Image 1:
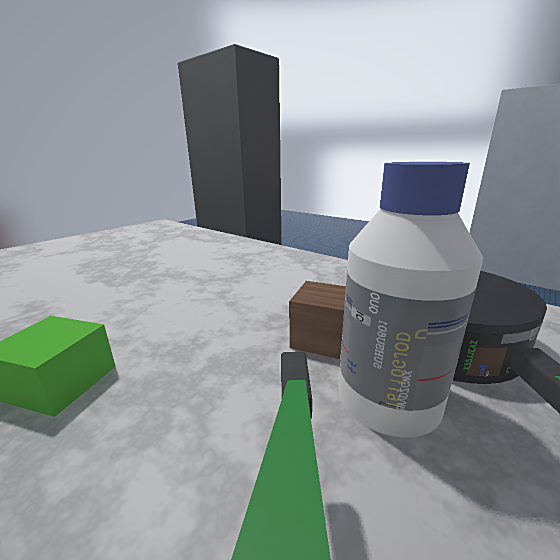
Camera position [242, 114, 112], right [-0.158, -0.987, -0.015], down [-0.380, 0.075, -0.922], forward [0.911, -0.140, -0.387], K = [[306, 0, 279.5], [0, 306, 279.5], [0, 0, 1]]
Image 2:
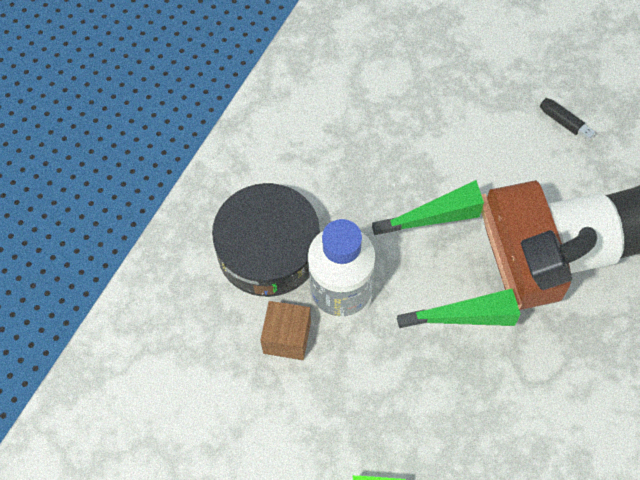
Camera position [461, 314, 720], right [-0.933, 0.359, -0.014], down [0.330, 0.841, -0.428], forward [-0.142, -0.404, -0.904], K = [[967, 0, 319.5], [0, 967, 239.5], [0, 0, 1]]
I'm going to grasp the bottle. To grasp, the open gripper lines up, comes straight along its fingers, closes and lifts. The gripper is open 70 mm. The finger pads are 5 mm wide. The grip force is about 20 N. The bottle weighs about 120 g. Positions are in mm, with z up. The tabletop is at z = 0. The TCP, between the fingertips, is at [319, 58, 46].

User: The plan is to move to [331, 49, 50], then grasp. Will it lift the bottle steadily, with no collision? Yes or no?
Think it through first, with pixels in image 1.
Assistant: Open fingertips: [321, 330] and [508, 327]
Their height above the table: 50 mm
Way in: clear.
The fingers overlap it by 5 mm from their tips.
They only catch its edge, so the first finger pushes it aside.
Answer: No
